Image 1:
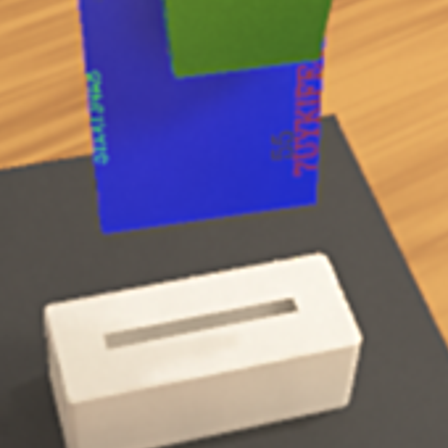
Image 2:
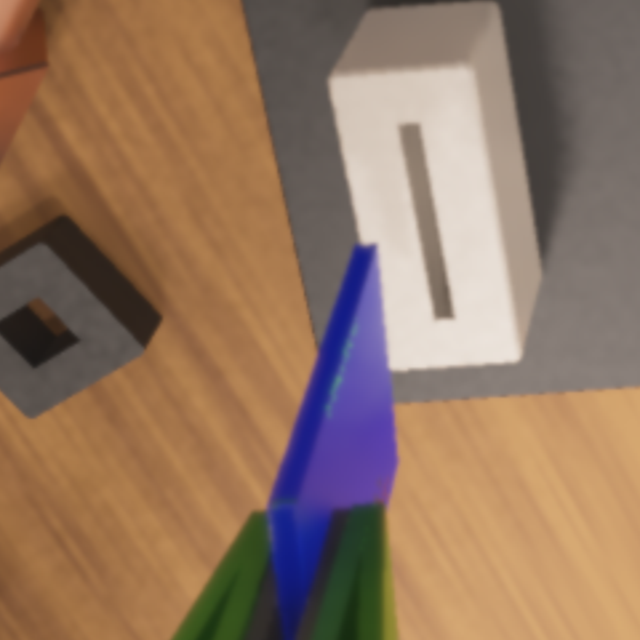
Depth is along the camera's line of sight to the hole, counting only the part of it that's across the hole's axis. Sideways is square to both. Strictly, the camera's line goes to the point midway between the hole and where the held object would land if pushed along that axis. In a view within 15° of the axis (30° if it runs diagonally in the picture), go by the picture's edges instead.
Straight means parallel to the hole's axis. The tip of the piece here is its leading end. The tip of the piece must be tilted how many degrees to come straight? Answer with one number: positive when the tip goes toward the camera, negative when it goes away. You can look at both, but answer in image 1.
-4°
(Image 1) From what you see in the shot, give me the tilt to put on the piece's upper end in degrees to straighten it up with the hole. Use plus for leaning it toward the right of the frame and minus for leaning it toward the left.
3°
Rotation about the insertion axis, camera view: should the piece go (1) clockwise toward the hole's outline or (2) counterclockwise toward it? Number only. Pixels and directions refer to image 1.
2
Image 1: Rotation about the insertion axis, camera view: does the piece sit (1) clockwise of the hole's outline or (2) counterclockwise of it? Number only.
1
